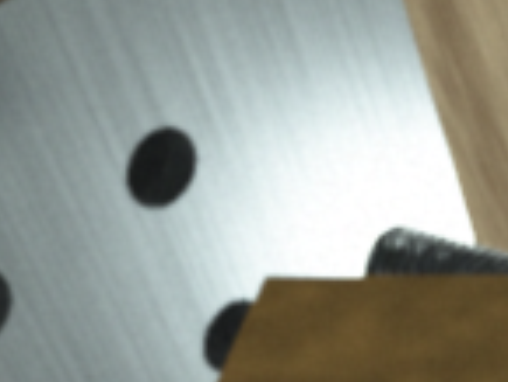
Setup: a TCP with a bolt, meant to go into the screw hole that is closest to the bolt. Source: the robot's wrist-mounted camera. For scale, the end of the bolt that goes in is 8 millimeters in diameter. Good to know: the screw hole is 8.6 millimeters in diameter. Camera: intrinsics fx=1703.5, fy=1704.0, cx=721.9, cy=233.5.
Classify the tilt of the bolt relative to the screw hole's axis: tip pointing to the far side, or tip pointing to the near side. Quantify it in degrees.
Far side, 2.5°
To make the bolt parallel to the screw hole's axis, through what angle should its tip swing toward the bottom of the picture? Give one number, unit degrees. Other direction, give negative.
-4.4
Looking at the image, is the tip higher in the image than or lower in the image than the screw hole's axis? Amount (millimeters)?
0 mm
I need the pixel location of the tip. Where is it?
(391, 264)
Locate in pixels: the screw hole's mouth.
(162, 168)
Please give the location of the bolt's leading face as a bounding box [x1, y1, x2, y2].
[361, 223, 421, 304]
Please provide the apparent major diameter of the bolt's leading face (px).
84 px
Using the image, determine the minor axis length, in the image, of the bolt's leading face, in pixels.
57 px
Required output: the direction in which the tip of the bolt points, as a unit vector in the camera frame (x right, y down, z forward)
[-0.82, -0.21, 0.54]
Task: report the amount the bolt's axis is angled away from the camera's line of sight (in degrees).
47.3°
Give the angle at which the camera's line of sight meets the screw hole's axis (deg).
41.8°
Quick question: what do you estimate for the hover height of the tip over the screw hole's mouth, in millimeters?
31 mm
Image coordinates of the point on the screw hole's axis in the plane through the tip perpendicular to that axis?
(383, 260)
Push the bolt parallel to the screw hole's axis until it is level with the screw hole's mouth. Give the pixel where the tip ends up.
(171, 171)
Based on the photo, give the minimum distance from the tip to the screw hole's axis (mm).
1 mm
